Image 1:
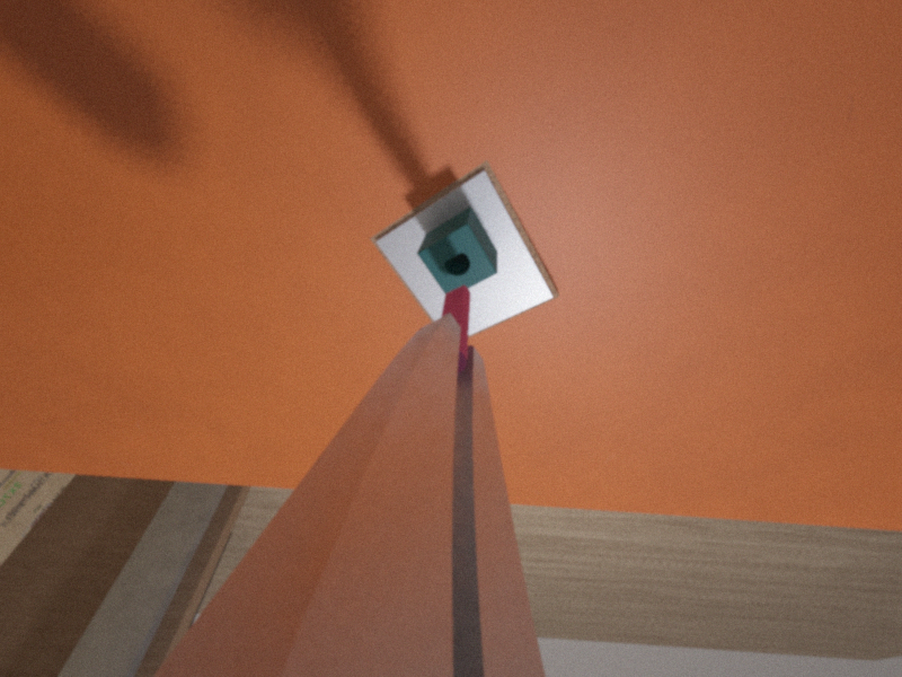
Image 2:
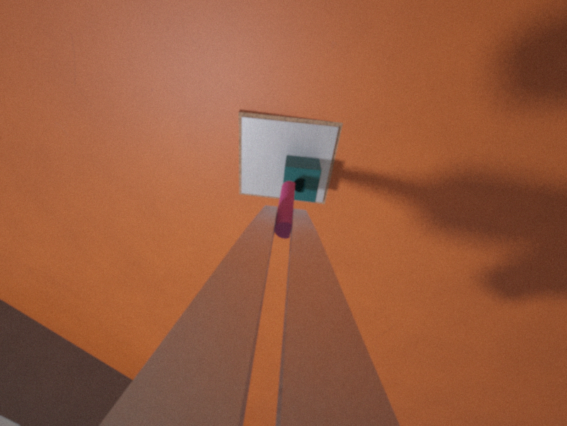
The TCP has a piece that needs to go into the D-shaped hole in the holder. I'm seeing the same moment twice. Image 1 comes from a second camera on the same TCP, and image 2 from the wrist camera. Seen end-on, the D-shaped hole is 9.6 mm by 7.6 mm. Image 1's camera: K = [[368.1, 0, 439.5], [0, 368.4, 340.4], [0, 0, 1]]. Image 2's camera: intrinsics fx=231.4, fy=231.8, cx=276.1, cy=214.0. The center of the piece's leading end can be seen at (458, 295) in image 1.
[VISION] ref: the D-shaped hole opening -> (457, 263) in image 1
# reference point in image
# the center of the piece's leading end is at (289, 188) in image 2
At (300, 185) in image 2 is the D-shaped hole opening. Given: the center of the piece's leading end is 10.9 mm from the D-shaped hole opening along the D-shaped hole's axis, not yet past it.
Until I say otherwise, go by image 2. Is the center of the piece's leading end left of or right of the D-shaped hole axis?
left

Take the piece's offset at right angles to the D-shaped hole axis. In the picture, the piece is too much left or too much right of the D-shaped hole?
Too much left

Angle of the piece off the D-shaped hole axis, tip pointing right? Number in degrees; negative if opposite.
+1

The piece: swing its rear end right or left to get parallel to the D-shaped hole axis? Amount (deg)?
1° right

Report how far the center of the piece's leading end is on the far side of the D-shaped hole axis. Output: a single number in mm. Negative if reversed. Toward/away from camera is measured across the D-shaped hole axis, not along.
-3.1

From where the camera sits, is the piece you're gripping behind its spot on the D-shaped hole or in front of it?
In front

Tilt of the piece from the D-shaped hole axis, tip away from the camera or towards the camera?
towards

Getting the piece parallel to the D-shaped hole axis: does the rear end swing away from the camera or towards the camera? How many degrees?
2° towards
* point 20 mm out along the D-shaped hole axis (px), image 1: (451, 288)
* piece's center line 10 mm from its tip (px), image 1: (456, 309)
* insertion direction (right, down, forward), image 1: [0.13, -0.57, 0.81]
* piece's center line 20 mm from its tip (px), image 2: (287, 207)
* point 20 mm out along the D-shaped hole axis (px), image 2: (300, 201)
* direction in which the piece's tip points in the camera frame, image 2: [0.10, -0.56, 0.82]
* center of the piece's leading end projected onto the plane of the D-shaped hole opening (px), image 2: (290, 180)
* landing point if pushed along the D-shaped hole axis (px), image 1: (460, 281)

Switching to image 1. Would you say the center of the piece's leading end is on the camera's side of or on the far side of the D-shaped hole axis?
far side
